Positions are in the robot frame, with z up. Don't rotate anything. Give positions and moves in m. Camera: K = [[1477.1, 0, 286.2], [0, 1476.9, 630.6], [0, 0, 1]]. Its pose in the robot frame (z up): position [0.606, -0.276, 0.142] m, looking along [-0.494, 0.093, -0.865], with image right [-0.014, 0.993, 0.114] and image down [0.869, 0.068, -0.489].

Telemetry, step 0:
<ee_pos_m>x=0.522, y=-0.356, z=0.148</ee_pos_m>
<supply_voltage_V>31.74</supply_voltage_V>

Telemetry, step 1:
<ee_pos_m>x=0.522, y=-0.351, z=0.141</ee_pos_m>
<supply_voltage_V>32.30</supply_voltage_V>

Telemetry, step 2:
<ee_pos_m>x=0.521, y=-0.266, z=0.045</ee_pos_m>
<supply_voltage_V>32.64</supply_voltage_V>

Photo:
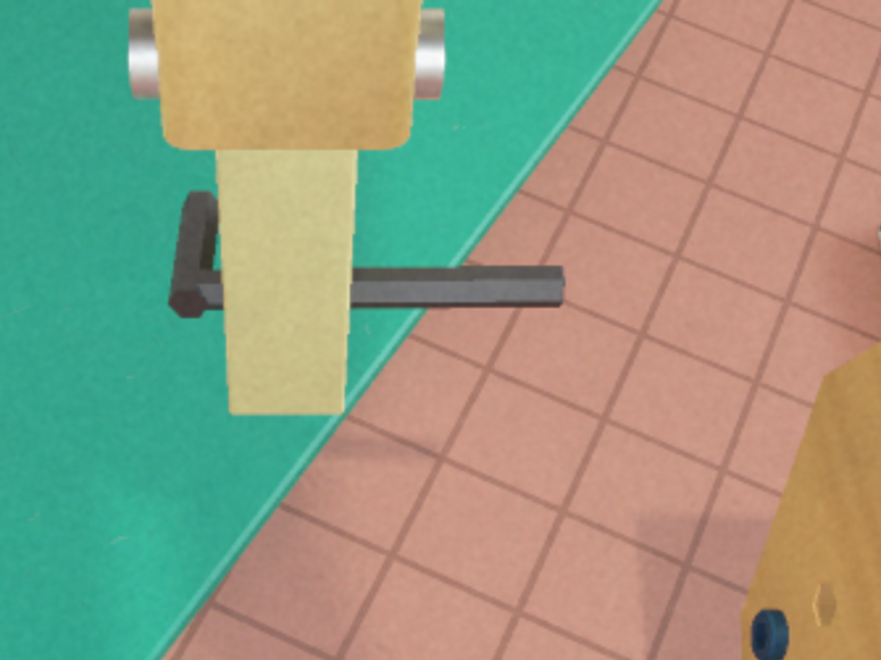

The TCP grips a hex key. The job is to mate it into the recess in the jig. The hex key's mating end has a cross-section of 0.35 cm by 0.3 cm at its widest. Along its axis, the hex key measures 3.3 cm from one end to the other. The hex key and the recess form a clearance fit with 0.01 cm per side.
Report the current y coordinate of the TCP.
-0.266 m
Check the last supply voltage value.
32.64 V
